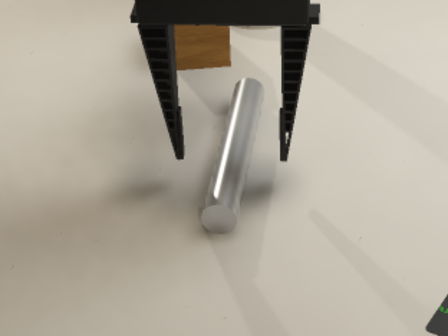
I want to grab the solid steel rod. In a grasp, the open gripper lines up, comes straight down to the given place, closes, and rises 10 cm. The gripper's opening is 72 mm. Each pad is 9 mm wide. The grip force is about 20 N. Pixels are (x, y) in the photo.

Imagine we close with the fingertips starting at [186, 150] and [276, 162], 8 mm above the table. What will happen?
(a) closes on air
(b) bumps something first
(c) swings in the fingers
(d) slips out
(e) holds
e
